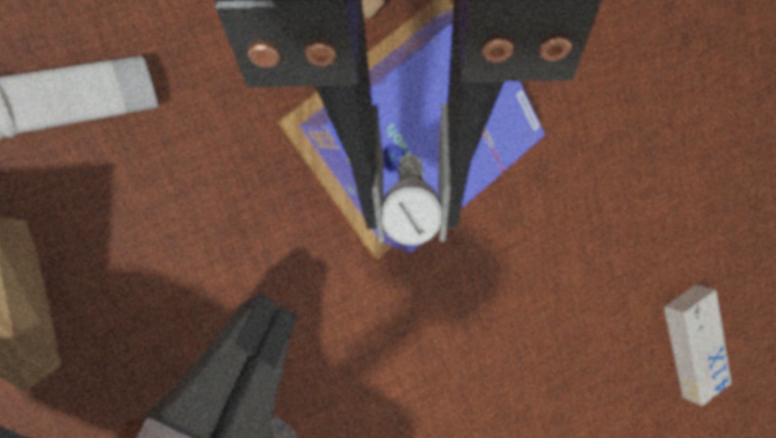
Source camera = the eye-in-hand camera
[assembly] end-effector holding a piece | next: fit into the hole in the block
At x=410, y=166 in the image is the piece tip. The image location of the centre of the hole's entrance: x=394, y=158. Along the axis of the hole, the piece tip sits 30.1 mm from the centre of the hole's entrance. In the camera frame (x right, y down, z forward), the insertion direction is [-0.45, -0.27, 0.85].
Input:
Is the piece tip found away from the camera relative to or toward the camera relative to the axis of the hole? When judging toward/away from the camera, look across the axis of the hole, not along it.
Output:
toward

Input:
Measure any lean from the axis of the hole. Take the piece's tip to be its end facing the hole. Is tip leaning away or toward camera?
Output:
away

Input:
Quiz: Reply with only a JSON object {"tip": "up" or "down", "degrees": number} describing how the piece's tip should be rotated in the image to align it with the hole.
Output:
{"tip": "down", "degrees": 16}

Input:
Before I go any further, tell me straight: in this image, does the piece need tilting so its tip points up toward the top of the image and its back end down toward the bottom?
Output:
No

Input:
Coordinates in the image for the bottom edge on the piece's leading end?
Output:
x=409, y=178

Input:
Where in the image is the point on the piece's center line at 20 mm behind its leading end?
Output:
x=411, y=187

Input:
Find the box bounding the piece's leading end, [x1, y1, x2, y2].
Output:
[398, 154, 423, 178]

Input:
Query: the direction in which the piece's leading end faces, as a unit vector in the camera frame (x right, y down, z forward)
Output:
[0.01, -0.51, 0.86]

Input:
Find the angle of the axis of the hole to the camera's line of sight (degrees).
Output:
26°

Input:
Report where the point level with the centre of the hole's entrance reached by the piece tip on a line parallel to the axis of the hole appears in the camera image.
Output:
x=371, y=161

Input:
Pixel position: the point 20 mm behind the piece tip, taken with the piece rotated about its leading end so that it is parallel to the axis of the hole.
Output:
x=443, y=170

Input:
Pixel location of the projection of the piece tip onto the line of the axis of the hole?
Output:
x=435, y=162
